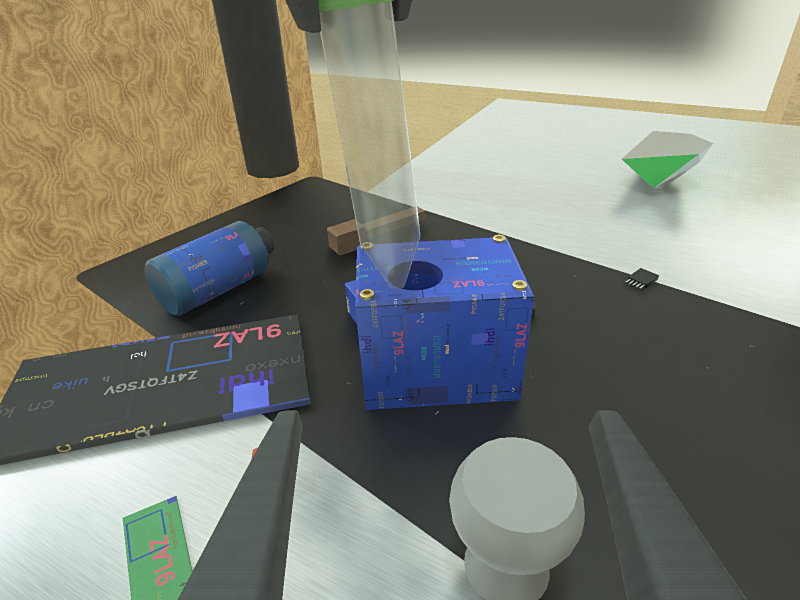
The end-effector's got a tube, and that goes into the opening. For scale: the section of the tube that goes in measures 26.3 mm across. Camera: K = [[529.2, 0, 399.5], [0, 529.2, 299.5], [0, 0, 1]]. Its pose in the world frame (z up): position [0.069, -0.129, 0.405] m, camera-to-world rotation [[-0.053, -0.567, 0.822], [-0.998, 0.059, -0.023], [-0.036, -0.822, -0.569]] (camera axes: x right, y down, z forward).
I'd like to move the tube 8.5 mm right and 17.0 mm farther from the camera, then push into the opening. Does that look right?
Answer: No. Tilt the tube's rear end 5.6° right and 4.2° closer to the camera, pivoting on its tip. Then make that move, and guide it straight in.
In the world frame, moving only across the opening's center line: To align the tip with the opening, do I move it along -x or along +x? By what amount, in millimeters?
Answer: 16.6 mm +x
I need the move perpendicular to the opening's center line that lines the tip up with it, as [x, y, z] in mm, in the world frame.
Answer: [16.6, -9.3, 0.0]
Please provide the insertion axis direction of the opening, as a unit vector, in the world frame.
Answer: [0.00, 0.00, -1.00]
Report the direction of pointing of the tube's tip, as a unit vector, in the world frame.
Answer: [-0.08, -0.09, -0.99]
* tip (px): (397, 285)
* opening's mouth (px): (415, 275)
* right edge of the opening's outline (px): (443, 274)
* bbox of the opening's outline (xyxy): [387, 261, 443, 290]
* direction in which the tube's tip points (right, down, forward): [0.13, 0.85, 0.50]
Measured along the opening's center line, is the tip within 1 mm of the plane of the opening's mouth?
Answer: no
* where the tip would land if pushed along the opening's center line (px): (398, 295)
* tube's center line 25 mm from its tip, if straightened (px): (395, 236)
